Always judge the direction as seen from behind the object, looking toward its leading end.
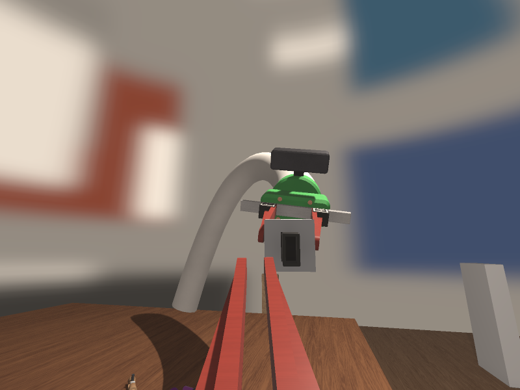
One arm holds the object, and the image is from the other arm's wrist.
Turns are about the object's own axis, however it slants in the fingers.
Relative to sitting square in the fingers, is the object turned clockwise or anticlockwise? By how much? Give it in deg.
clockwise, 7°
